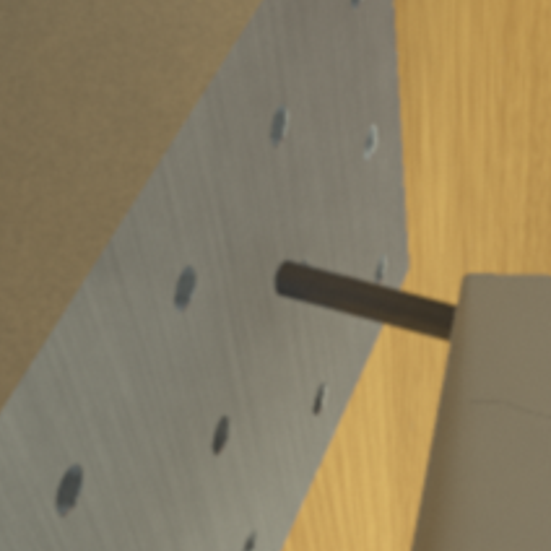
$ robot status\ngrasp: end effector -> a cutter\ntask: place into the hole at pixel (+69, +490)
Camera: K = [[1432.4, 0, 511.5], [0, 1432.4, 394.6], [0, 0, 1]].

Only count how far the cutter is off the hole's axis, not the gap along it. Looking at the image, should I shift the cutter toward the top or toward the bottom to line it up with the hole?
Shift it toward the bottom of the image.

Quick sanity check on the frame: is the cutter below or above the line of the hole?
Above

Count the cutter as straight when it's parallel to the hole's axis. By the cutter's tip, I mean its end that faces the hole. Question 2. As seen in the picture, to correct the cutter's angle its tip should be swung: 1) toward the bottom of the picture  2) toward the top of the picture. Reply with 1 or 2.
1

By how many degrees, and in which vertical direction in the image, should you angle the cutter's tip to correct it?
1.8° down

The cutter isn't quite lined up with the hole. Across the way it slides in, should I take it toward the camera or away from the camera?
toward
